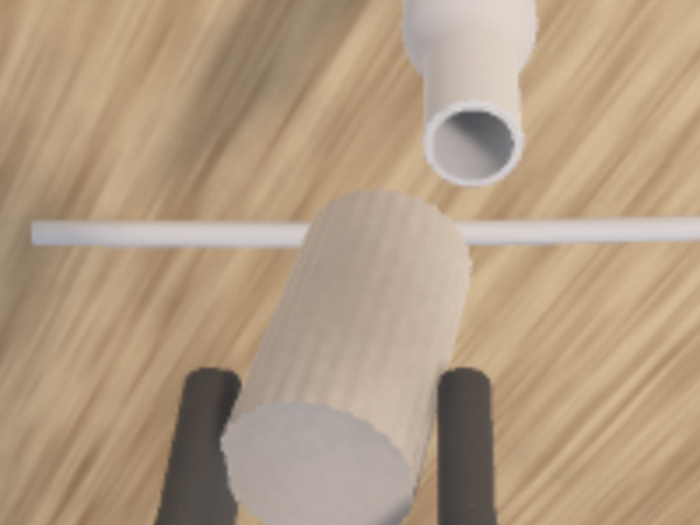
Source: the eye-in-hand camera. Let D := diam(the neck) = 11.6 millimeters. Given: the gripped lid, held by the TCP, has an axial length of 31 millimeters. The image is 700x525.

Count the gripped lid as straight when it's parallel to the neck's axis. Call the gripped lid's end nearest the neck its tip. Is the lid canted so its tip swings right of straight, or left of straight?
Right
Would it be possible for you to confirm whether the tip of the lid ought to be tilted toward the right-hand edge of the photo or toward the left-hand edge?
It ought to be tilted toward the left-hand edge.
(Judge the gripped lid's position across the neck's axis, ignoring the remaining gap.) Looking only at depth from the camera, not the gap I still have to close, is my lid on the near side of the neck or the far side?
It's on the near side.
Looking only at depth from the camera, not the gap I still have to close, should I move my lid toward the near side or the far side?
Toward the far side.
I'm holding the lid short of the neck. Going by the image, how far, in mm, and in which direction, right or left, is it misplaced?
9 mm, left
